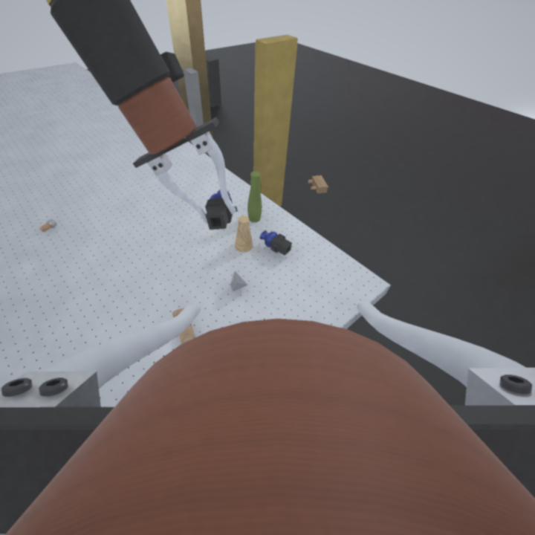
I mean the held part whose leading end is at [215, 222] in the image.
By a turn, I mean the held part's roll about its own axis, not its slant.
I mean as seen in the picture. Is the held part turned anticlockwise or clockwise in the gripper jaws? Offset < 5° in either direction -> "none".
clockwise
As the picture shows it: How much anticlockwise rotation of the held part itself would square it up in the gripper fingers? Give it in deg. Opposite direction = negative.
18
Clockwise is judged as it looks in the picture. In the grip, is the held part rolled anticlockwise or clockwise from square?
clockwise
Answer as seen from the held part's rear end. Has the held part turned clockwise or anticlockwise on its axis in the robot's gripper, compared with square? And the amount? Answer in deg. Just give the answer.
anticlockwise, 18°
